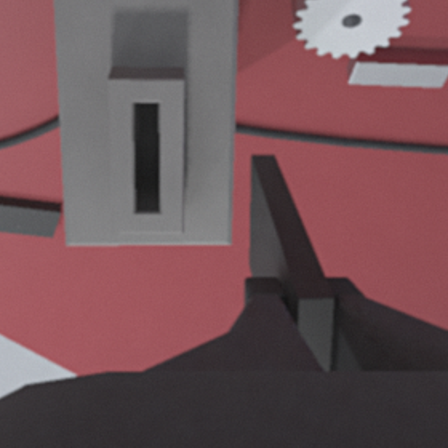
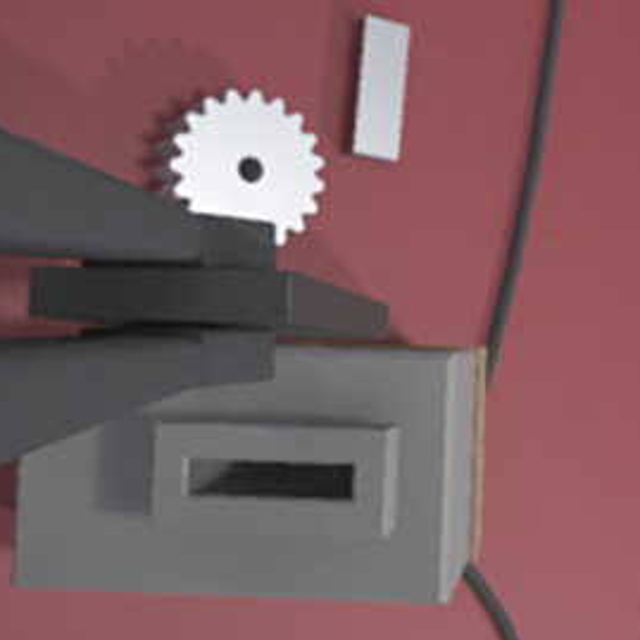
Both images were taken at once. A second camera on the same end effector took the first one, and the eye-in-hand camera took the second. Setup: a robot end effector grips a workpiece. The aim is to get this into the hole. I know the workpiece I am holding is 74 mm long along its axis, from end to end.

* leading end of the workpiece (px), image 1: (261, 210)
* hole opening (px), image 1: (146, 159)
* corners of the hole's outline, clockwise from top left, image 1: (133, 103), (159, 103), (160, 212), (135, 212)
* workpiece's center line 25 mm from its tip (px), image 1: (274, 252)
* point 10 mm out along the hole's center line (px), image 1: (145, 172)
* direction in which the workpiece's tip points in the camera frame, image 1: [-0.06, -0.31, 0.95]
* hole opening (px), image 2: (268, 479)
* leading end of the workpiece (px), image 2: (302, 320)
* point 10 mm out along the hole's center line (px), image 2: (255, 485)
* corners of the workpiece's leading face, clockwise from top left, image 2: (217, 302), (389, 304), (388, 338), (216, 336)
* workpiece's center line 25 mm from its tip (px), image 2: (266, 313)
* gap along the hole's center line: 15.4 mm
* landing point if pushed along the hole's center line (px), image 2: (320, 322)
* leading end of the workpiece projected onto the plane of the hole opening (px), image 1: (255, 188)
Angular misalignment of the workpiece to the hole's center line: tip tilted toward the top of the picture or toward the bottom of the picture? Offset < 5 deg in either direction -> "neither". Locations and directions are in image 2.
neither
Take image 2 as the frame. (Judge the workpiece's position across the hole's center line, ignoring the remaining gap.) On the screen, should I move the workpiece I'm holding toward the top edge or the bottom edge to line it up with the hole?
bottom
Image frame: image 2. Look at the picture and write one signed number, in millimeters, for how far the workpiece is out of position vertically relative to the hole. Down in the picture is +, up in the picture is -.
-31.4 mm
